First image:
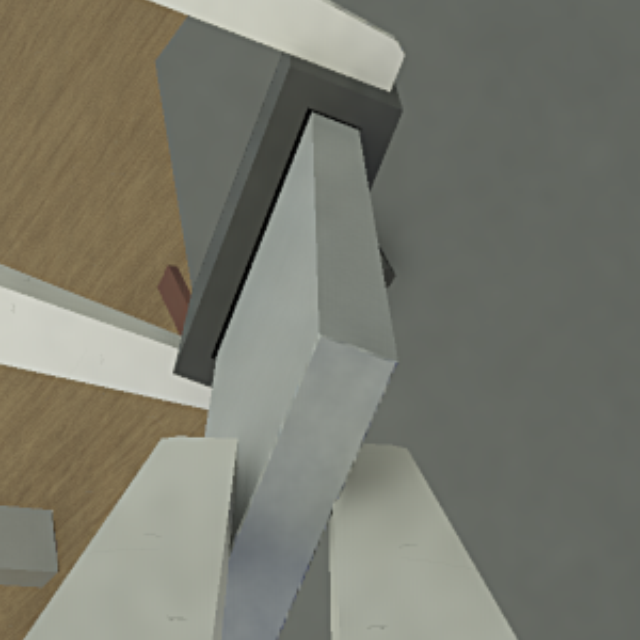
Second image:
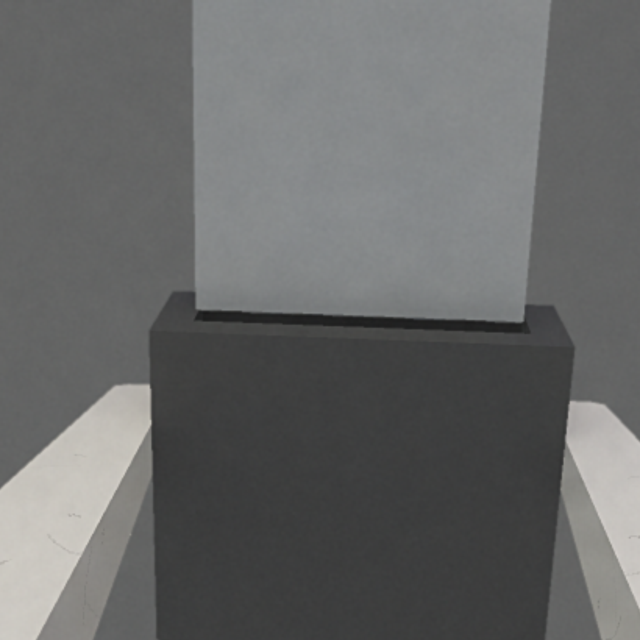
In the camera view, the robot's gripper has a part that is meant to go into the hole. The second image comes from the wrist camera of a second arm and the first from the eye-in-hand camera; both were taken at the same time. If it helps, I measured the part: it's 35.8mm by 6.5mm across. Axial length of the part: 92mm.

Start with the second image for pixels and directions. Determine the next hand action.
It's lined up and straight, so guide it straight in.
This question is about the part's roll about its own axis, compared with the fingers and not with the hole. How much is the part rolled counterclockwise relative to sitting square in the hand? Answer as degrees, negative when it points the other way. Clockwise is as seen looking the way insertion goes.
-19
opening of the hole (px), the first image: [284, 246]
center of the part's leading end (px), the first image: [285, 245]
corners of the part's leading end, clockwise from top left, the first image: [312, 111], [358, 129], [261, 372], [216, 355]
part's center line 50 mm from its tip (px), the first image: [281, 371]
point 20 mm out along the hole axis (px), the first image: [281, 288]
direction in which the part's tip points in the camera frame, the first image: [0.02, -0.35, 0.94]
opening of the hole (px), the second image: [362, 317]
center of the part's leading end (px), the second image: [360, 309]
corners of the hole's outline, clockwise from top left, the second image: [203, 301], [523, 314], [531, 333], [193, 320]
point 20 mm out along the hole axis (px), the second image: [369, 137]
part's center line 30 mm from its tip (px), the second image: [370, 29]
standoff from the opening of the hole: 0.9 mm
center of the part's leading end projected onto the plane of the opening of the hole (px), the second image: [359, 316]
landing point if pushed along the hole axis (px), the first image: [286, 243]
